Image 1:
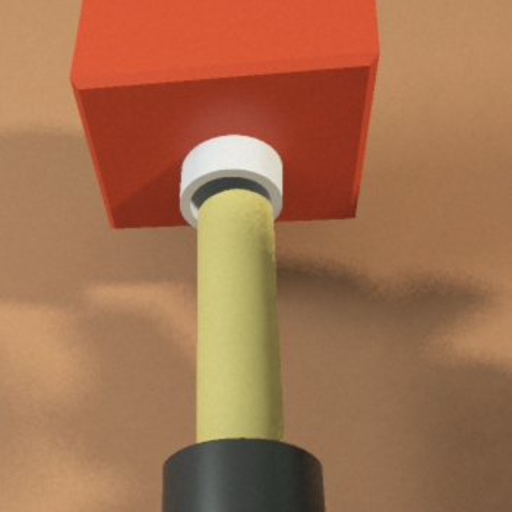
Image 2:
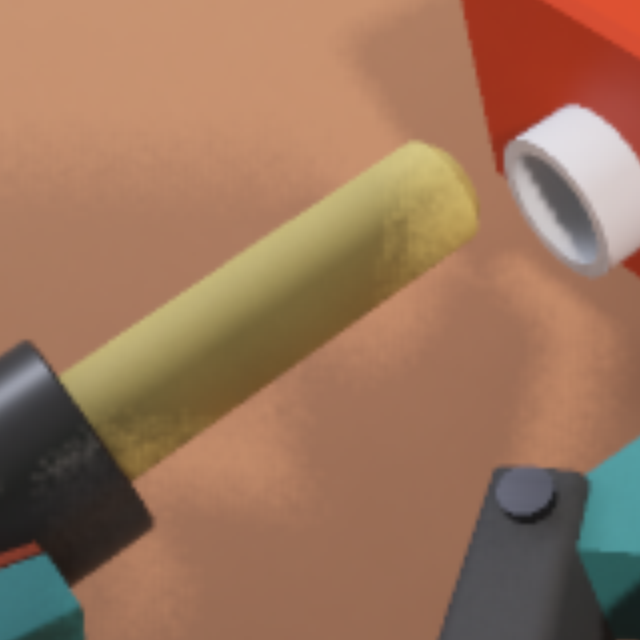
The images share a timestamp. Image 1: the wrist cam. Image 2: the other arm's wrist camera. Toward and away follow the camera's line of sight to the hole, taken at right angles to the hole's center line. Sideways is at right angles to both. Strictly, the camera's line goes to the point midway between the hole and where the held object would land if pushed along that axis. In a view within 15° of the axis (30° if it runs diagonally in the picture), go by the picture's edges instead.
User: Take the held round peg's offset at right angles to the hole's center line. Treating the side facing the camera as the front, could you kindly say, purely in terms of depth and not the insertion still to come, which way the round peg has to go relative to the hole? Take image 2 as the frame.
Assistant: Toward the back
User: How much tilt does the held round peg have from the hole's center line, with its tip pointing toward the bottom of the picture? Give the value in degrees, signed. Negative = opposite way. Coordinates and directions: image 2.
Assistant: -2
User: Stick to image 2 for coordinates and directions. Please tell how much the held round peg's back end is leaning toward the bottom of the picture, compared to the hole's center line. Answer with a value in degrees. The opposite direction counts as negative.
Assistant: 2
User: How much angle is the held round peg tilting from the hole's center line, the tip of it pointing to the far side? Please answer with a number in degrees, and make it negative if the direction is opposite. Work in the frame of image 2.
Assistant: 2
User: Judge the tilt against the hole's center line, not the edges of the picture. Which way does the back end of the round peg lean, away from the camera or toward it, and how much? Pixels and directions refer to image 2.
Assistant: Toward the camera, 2 degrees.
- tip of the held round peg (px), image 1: (234, 207)
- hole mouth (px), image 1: (230, 204)
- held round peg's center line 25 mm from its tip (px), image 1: (237, 320)
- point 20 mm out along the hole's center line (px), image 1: (228, 282)
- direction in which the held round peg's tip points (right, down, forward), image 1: [0.06, -0.89, 0.45]
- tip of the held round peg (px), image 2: (453, 181)
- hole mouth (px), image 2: (554, 209)
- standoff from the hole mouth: 15 mm
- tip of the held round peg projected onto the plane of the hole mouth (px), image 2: (546, 121)
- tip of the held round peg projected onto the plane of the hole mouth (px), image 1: (236, 147)
